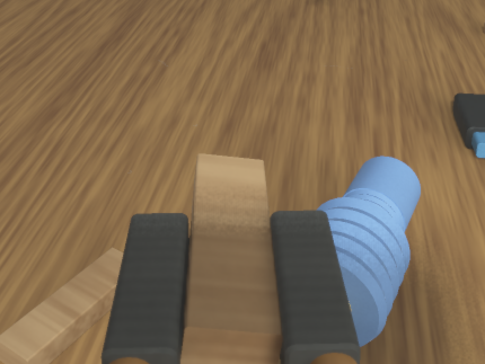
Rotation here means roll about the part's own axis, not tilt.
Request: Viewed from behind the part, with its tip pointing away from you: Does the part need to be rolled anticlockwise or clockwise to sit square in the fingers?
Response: Anticlockwise
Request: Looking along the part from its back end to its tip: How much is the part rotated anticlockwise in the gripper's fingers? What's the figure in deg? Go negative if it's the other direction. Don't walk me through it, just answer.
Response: -8
